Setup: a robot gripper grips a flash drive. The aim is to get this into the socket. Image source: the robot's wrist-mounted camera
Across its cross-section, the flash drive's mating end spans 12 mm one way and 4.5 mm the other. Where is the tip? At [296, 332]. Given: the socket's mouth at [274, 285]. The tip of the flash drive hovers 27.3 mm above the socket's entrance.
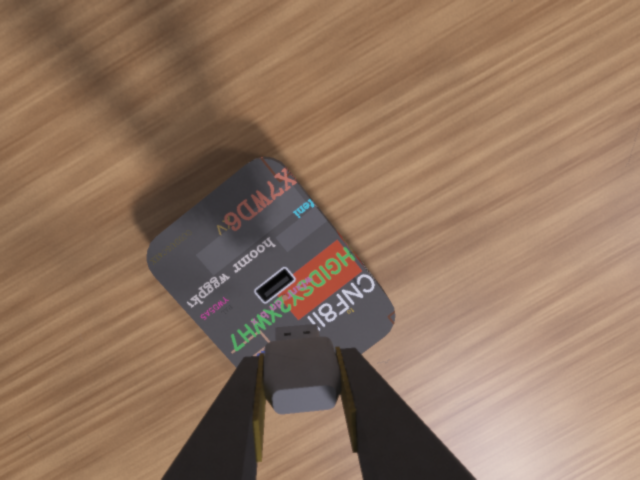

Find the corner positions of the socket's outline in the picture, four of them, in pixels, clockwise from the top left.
[254, 291], [284, 267], [294, 279], [264, 302]
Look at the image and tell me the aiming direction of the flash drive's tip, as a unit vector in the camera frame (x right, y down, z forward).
[-0.09, -0.24, 0.97]
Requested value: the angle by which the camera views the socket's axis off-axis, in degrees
16
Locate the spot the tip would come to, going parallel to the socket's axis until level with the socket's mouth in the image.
[295, 302]
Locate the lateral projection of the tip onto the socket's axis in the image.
[272, 312]
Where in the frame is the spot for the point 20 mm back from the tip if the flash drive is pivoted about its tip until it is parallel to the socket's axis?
[298, 362]
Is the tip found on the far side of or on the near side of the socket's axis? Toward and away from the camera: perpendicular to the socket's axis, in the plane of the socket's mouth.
far side
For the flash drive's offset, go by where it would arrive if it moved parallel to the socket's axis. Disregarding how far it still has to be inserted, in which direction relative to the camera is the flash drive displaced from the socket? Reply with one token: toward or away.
away
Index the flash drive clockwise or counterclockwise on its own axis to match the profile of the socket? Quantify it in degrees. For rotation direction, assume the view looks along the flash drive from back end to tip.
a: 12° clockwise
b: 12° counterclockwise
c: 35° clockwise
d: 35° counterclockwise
d
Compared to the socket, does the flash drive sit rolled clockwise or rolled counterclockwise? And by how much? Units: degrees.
35° clockwise
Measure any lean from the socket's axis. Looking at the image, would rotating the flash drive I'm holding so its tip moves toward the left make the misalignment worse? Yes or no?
Yes
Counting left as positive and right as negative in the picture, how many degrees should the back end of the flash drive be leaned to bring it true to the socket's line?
2°
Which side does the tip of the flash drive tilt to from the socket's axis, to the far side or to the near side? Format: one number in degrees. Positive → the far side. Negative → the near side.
-3
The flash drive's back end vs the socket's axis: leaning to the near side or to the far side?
far side
